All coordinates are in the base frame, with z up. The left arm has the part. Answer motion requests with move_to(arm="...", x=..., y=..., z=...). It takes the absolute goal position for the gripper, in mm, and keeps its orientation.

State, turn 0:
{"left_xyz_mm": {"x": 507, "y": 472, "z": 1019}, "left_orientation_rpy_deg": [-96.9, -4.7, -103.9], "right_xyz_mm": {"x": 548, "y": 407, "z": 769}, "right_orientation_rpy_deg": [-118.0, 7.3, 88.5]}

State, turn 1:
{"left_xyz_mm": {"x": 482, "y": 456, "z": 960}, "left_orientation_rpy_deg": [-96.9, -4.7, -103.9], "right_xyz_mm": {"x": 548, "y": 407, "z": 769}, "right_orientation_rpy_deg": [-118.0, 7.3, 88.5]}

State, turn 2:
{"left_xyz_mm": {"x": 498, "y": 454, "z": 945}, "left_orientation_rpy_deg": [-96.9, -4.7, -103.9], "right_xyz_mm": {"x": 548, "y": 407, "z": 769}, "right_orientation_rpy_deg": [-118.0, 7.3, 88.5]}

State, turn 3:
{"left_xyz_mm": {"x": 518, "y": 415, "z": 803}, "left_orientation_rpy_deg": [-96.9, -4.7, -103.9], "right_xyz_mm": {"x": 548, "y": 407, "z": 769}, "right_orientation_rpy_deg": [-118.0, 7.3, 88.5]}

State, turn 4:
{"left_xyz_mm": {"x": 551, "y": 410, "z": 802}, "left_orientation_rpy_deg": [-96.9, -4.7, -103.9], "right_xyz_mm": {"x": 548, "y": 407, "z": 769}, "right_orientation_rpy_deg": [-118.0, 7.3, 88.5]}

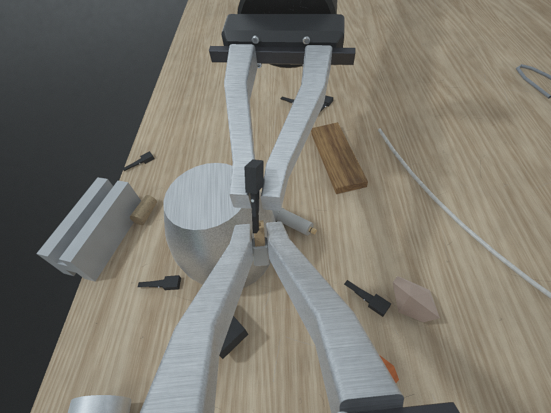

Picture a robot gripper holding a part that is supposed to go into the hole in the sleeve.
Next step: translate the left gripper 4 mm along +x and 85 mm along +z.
move_to(arm="left", x=555, y=410, z=887)
